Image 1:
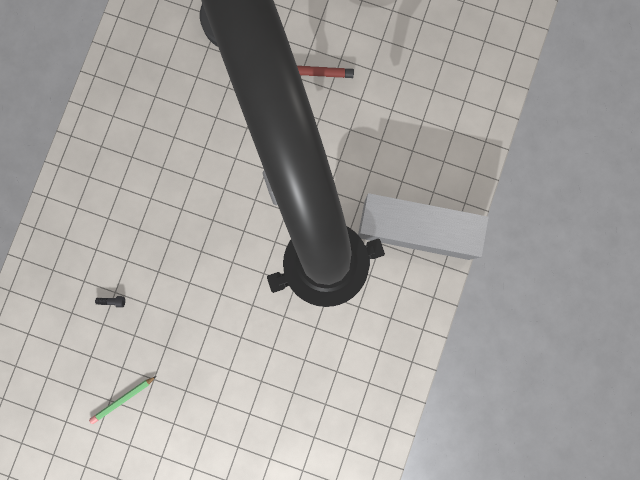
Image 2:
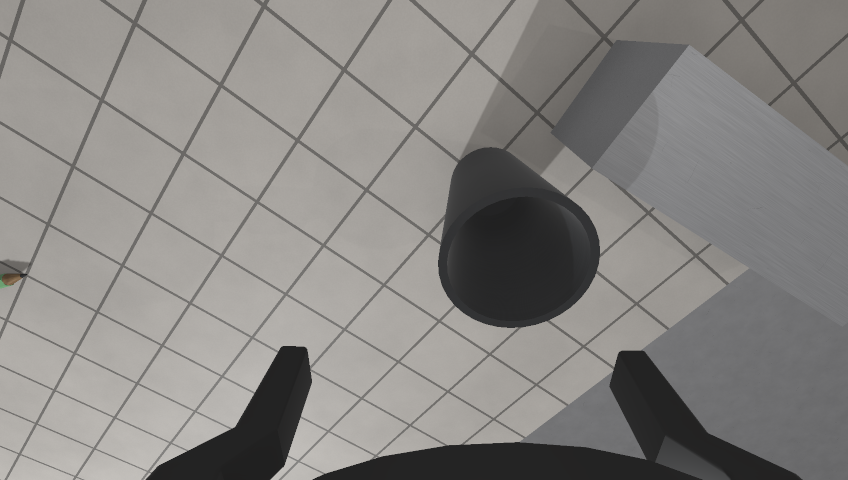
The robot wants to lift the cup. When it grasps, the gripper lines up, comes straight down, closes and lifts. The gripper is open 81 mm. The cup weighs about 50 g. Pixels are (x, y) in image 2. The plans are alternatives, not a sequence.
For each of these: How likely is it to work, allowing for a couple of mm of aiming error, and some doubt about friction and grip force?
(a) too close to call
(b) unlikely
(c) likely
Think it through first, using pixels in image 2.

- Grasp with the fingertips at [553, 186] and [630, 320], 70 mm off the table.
Way in: a finger hits the cup at [576, 204].
Answer: b

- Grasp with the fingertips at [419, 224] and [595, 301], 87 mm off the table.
Way in: clear.
The fingers overlap it by 5 mm from their tips.
Width at the pads: 60 mm
Once gripped, the pads press on it head-on.
Weight: about 50 g
Center of mass: [499, 214], 6 mm horizontally from the middle of where it's gripped
The pads can hold that.
Answer: c

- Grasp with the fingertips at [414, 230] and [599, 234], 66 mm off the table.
Way in: clear.
The fingers overlap it by 27 mm from their tips.
Width at the pads: 60 mm
Once gripped, the pads press on it about 5° from head-on.
Weight: about 50 g
Center of mass: [499, 214], 1 mm horizontally from the middle of where it's gripped
The pads can hold that.
Answer: c
